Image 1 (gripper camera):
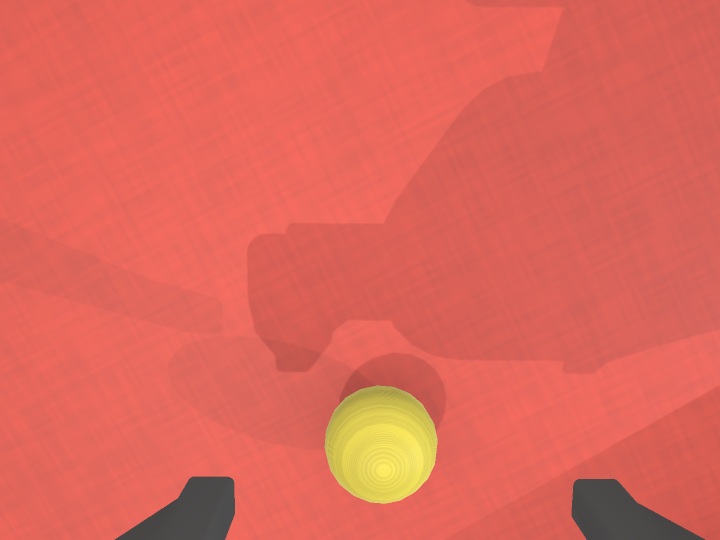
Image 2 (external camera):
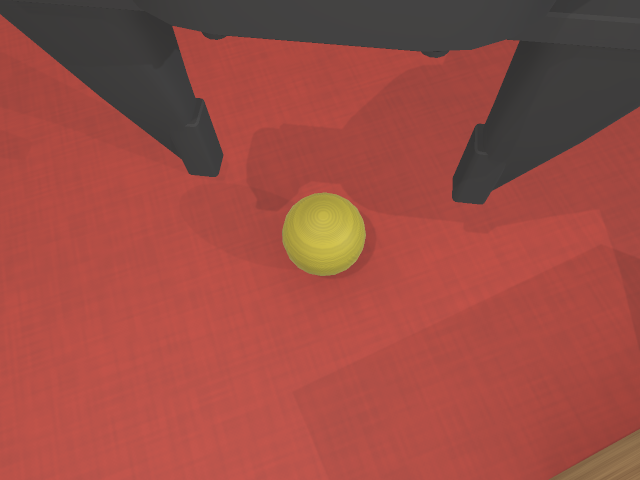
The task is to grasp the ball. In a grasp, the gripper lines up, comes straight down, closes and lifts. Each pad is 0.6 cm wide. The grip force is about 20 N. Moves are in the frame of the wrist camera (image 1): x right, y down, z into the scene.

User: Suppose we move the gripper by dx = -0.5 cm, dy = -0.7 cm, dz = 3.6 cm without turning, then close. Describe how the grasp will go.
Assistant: It's held firmly, and lifts cleanly.

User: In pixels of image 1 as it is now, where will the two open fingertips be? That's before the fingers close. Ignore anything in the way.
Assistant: (244, 419) and (502, 420)

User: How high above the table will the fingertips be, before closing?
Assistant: 1.3 cm
